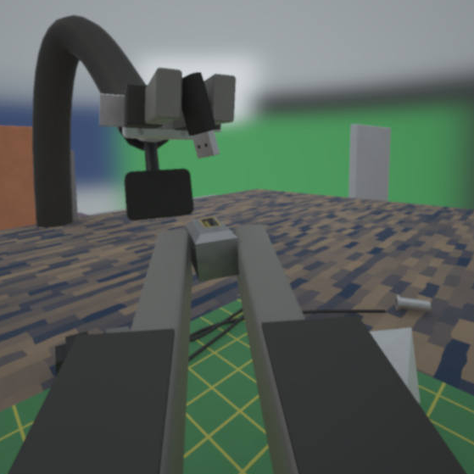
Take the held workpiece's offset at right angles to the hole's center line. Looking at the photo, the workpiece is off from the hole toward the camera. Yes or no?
No
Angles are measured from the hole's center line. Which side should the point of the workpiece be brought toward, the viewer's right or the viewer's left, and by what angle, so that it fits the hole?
The viewer's left, 9°
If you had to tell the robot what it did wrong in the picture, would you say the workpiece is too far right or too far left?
I'd say it's too far right.
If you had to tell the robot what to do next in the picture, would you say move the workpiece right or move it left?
I'd say move it left.
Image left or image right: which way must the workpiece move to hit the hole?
Image left
